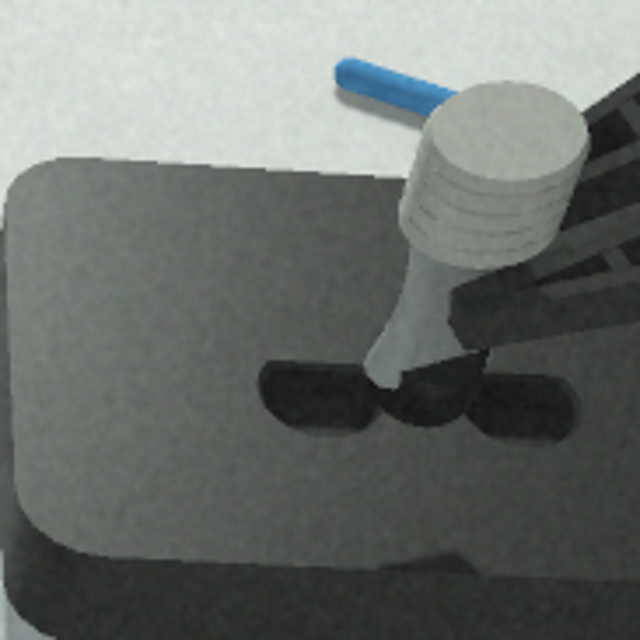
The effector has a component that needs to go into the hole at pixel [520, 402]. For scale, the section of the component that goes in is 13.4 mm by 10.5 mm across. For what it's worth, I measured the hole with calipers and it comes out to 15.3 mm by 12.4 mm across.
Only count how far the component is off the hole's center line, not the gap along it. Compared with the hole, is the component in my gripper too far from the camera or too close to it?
It's too close to the camera.

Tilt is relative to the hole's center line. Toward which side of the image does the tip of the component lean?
Left

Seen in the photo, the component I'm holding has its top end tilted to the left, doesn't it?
No

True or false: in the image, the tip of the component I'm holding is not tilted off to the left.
False

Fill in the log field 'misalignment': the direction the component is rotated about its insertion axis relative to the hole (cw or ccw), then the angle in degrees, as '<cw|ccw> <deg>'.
ccw 22

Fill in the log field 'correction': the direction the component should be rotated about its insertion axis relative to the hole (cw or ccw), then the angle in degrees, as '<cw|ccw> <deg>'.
cw 22

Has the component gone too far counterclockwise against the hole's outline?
Yes

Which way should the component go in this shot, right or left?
It should go right.

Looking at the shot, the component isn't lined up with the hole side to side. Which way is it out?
Left

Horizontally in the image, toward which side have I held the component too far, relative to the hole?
The left.

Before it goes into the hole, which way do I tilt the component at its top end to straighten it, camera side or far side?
Far side

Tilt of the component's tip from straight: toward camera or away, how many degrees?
Away, 7°
